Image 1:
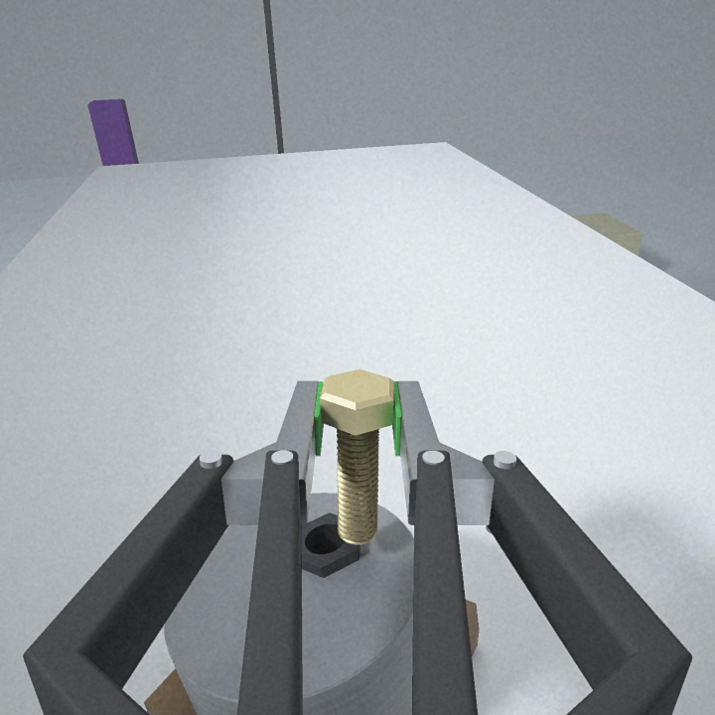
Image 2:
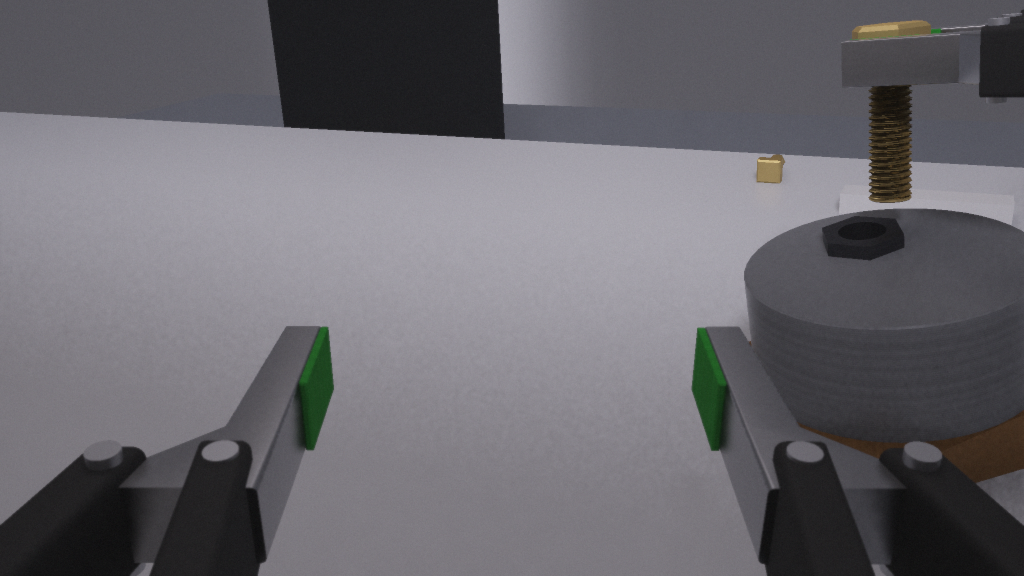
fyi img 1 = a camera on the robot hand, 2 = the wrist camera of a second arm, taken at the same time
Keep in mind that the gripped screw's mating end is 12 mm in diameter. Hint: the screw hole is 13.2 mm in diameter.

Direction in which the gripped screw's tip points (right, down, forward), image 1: [0.00, 0.90, 0.43]
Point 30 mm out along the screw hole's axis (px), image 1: (305, 460)
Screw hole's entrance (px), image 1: (325, 538)
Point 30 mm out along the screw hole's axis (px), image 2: (856, 130)
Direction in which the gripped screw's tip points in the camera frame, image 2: [0.11, 0.96, 0.27]
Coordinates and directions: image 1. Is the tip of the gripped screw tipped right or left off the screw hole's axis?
Left
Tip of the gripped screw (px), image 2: (890, 199)
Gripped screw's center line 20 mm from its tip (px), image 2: (890, 130)
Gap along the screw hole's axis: 5.6 mm
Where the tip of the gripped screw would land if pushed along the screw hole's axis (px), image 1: (360, 545)
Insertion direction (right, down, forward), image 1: [0.17, 0.89, 0.43]
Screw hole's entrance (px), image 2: (861, 230)
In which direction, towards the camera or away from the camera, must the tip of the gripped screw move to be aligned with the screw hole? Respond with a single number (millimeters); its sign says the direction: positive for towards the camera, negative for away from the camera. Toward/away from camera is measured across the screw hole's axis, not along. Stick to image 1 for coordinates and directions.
-6.9
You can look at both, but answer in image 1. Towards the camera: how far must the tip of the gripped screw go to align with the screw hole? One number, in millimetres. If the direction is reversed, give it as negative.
-6.9
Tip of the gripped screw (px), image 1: (357, 531)
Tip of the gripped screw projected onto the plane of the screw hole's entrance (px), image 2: (890, 216)
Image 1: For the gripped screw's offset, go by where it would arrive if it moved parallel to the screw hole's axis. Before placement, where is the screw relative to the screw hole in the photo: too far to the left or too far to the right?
It's too far to the right.
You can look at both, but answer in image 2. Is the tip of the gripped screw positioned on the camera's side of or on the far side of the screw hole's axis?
Far side
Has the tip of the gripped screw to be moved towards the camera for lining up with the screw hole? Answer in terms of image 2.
Yes
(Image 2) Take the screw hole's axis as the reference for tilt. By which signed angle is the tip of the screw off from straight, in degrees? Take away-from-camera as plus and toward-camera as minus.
-9°
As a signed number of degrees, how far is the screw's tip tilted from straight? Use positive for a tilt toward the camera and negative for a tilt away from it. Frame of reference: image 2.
+9°
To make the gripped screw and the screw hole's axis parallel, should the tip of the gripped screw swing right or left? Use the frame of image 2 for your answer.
Right
